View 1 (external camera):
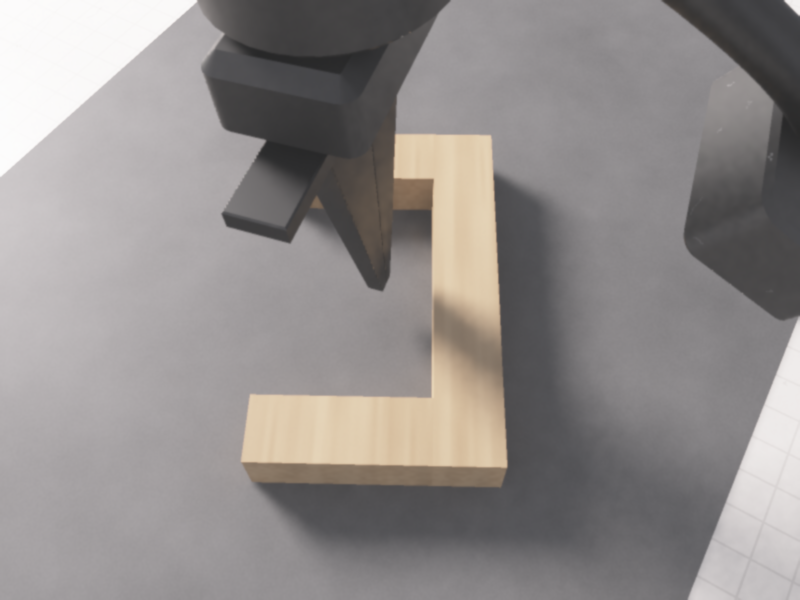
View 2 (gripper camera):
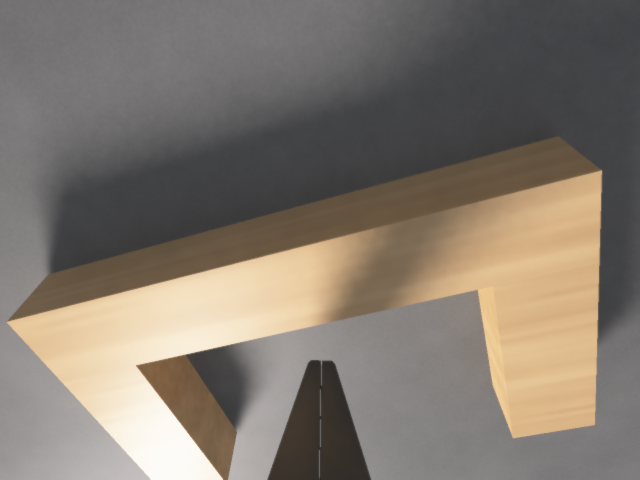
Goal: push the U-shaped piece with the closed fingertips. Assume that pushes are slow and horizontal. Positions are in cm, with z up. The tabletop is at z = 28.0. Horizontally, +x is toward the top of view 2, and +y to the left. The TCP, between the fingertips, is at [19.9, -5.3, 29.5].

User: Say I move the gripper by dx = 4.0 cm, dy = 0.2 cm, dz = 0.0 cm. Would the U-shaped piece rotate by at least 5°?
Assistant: No.

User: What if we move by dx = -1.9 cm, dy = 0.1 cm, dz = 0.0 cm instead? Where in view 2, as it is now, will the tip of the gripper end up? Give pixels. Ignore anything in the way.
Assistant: [318, 407]
